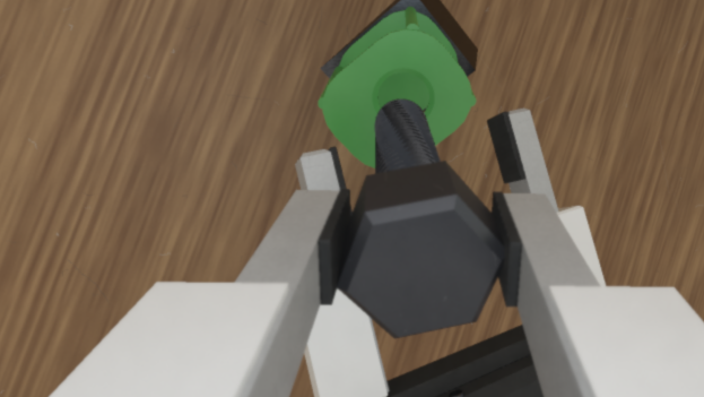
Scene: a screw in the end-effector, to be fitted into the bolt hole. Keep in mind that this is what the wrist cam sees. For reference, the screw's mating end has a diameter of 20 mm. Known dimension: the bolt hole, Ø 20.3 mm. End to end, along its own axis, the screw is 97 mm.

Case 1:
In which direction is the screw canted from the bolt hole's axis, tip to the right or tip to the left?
Left

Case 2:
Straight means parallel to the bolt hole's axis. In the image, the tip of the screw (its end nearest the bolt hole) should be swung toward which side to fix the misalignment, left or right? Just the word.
right

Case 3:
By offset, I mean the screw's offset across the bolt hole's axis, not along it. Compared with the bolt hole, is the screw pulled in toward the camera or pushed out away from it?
Pushed out

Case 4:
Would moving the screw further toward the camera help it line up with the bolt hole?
Yes

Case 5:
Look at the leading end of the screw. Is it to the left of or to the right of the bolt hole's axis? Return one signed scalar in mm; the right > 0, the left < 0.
-1

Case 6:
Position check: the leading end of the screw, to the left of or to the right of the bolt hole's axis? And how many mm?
Left, 1 mm

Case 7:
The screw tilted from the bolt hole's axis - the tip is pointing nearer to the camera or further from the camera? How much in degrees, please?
Further, 1°

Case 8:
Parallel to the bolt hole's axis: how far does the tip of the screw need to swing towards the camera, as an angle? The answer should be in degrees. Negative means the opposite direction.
1
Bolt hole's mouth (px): [403, 98]
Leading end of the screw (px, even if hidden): [400, 122]
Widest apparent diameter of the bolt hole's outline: 52 px
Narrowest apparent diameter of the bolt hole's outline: 50 px
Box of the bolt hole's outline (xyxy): [377, 73, 429, 123]
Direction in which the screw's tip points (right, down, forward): [-0.12, -0.35, 0.93]
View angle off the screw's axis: 19°
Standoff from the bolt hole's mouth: 10 mm
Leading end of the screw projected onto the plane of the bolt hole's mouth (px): [401, 114]
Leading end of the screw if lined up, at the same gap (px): [403, 106]
